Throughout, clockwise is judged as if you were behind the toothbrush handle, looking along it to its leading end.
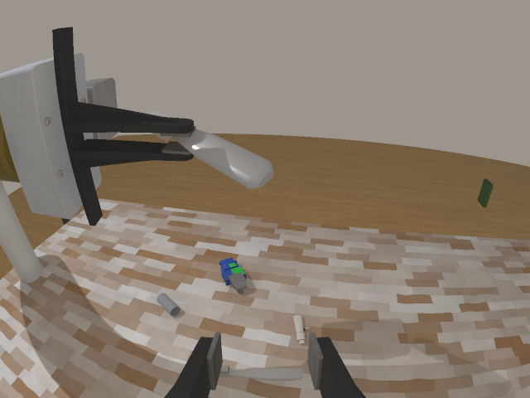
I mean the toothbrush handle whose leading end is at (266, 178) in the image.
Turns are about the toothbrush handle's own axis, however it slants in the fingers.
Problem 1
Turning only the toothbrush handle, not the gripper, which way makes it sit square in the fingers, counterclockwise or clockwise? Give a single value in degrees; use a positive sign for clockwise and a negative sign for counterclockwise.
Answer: -24

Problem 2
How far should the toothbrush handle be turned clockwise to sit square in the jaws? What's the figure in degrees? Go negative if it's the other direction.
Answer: -24
